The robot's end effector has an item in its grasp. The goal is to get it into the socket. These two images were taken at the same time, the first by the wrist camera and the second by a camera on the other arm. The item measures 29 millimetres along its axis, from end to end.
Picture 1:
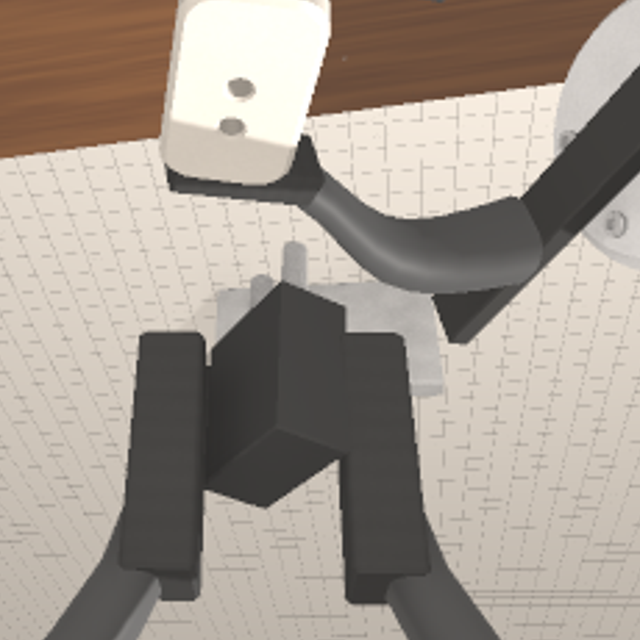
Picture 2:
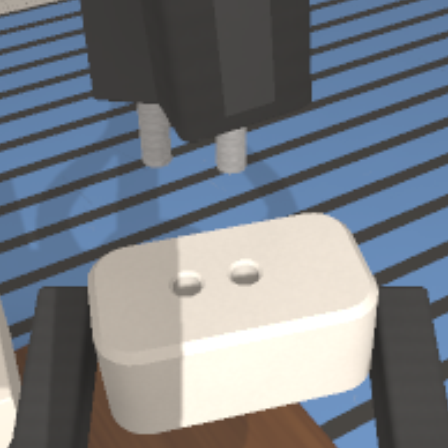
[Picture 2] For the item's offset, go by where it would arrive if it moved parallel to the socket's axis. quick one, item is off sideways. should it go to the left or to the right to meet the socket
to the right

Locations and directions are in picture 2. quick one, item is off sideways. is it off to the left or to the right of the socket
to the left

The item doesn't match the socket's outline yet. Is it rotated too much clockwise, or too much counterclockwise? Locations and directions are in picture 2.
It's rotated too much clockwise.

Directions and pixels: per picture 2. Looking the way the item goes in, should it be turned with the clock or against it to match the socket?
Against it

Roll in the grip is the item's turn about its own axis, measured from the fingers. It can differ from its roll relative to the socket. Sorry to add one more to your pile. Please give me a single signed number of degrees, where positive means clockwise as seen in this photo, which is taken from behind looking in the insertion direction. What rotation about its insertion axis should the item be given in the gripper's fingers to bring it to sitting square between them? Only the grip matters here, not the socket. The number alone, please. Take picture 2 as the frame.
-31

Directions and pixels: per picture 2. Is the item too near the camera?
Yes

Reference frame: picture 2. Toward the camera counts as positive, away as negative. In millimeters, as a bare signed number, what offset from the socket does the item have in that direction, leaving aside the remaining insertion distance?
7.3
